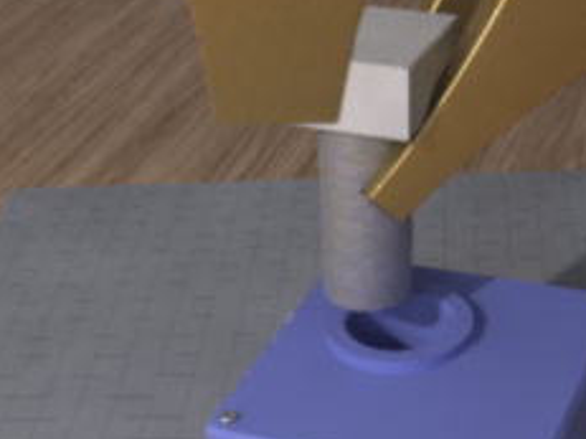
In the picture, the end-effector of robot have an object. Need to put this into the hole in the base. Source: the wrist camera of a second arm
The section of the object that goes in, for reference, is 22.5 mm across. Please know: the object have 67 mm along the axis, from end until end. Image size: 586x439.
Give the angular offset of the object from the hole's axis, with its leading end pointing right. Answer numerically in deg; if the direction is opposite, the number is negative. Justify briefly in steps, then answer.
Leading end at (367, 287)
50 mm back along its center line: (364, 104)
If it were straight, that would be at (357, 104)
The difference has a component of 7.5 px right
At about 4.28 px/mm, that's 7.5 / 4.28 = 1.8 mm
Its rear end leans asin(1.8 / 50) = 2° that way, so its leading end points left
Answer: -2

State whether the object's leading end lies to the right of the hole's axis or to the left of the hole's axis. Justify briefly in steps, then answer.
Leading end at (367, 287), hole at (398, 319)
Gap along the axis ≈ 7.6 mm
Pushed straight in, it lands at (368, 312)
Its miss has a component of 29.8 px left
Scale that way ≈ 3.89 px/mm
Offset = 29.8 / 3.89 = 7.7 mm
Answer: left

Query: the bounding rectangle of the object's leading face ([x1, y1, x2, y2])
[323, 265, 411, 310]

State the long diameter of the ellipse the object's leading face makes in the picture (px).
88 px

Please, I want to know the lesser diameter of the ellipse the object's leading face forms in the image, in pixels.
46 px

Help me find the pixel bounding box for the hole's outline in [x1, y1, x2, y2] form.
[346, 292, 451, 349]

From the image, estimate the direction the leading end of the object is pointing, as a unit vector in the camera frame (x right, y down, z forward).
[0.05, 0.80, 0.59]
